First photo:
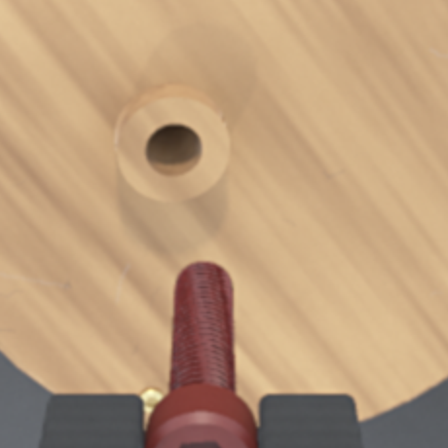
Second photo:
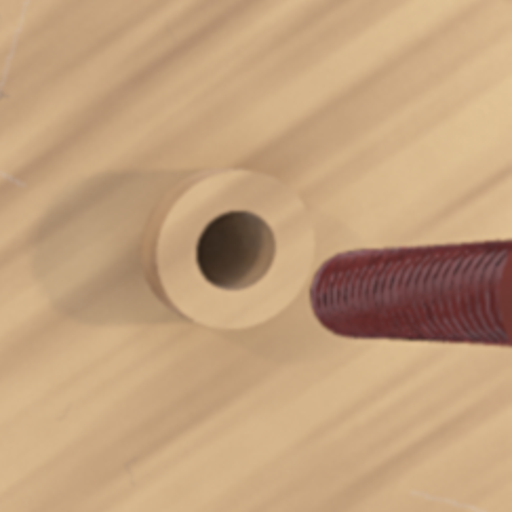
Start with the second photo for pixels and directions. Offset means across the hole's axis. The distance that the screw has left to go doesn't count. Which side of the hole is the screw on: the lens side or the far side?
the lens side
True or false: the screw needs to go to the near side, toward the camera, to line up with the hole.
False
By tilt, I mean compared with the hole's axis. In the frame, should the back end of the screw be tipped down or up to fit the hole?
down
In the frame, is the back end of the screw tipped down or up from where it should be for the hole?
up
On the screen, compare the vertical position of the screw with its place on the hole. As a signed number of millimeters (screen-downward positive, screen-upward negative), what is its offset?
+1.2 mm
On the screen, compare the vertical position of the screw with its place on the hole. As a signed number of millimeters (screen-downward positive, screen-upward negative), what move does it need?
-1.2 mm
